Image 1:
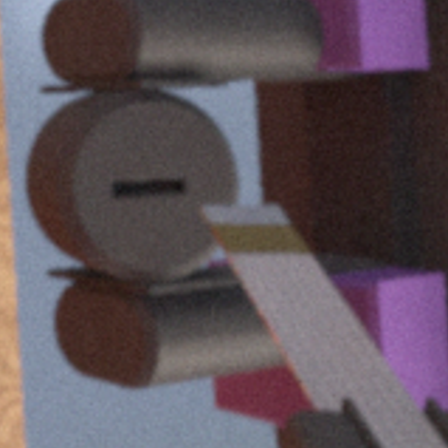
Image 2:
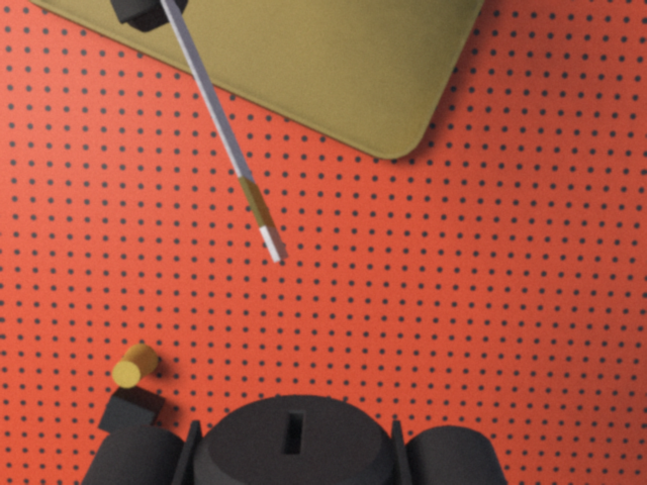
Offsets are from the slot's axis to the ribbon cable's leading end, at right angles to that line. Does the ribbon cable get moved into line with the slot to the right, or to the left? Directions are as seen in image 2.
right
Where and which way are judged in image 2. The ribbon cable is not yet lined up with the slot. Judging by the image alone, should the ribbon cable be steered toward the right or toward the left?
Toward the right
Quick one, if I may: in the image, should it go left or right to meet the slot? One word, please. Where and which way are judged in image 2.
right
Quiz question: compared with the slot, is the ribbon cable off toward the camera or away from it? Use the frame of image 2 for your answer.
Toward it
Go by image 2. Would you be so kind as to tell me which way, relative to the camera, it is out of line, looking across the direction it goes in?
Toward the camera
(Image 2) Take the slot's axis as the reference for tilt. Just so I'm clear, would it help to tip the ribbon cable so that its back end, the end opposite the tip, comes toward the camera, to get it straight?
Yes
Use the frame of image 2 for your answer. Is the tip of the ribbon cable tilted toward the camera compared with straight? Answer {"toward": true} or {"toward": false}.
{"toward": true}
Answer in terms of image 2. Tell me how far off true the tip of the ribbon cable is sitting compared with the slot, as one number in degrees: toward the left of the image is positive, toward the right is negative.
-23°
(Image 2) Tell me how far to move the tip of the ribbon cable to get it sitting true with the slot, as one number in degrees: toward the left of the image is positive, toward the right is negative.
23°
